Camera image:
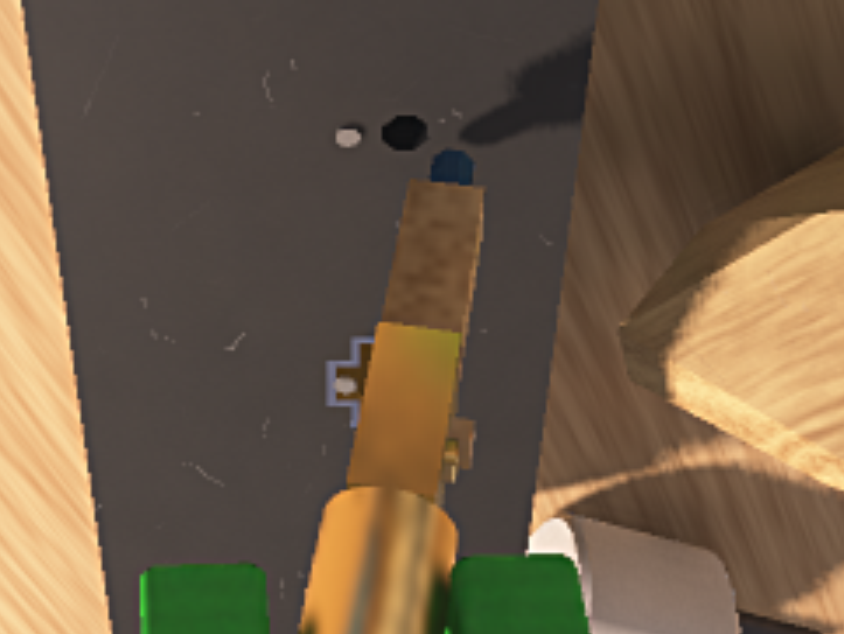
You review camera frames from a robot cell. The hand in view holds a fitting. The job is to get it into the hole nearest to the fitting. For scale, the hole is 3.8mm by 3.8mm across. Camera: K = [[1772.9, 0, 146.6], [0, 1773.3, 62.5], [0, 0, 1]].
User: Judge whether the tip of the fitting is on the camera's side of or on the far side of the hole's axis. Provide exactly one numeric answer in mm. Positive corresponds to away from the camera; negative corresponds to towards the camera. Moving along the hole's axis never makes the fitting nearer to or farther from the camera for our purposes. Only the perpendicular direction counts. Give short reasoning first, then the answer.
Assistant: Tip at (453, 163), hole at (405, 133)
Gap along the axis ≈ 2.2 mm
Pushed straight in, it lands at (451, 145)
Its miss has a component of 16.6 px away from the camera
Scale that way ≈ 8.79 px/mm
Offset = 16.6 / 8.79 = 1.9 mm
=> 1.9

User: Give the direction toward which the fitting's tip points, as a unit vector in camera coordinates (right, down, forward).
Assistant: [0.25, -0.65, 0.72]

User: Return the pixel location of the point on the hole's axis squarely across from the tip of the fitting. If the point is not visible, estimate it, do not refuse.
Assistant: (407, 151)

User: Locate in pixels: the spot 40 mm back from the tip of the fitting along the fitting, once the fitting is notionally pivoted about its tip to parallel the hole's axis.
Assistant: (506, 593)

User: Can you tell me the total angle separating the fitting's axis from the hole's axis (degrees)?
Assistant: 12 degrees
